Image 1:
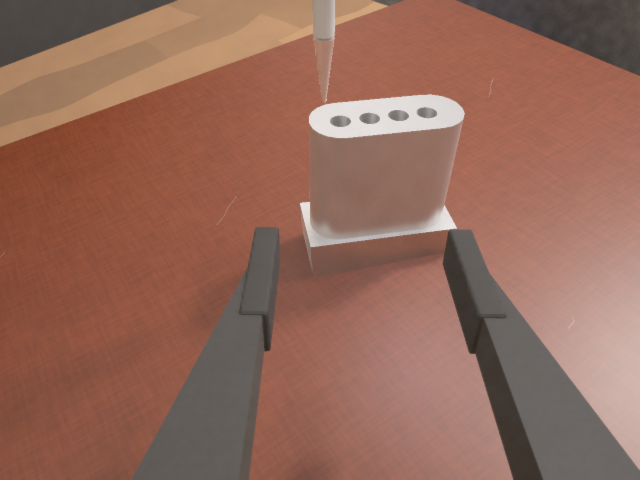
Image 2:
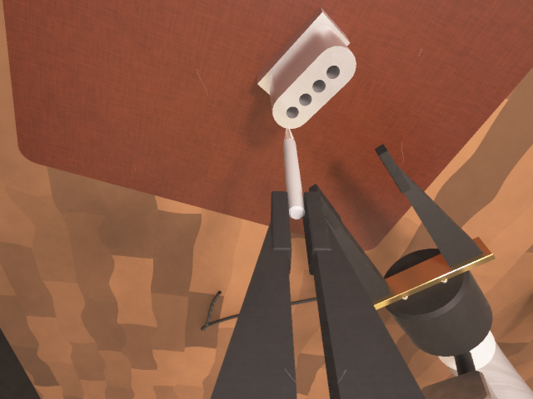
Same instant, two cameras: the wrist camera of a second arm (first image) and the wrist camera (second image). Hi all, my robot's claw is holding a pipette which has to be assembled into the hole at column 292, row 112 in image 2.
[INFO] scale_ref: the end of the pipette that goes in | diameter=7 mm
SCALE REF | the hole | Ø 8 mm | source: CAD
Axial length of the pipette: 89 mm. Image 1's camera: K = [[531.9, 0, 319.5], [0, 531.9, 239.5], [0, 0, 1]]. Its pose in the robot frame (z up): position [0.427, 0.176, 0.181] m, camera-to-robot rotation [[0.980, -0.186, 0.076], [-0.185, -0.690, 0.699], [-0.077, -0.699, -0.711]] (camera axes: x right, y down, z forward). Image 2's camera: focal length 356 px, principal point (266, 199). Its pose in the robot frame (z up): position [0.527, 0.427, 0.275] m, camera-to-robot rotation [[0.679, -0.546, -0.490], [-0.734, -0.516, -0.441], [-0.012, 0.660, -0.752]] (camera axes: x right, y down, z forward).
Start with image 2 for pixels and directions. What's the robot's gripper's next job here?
Tilt the pipette's tail end 2 deg to the right and 3 deg further from the camera, pivoting on its tip. Move the pipette 4.9 mm to the right and 4.3 mm nearer to the camera. Then guide it straight in.
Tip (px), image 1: (324, 101)
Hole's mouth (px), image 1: (340, 121)
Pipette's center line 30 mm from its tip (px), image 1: (323, 15)
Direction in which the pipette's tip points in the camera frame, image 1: [0.01, 0.76, 0.65]
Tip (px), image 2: (287, 127)
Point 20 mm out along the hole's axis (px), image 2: (296, 126)
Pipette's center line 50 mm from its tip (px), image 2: (291, 167)
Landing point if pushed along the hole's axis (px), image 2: (286, 120)
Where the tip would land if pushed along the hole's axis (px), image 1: (323, 124)

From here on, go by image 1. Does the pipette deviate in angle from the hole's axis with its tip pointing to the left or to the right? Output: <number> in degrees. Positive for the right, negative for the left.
1
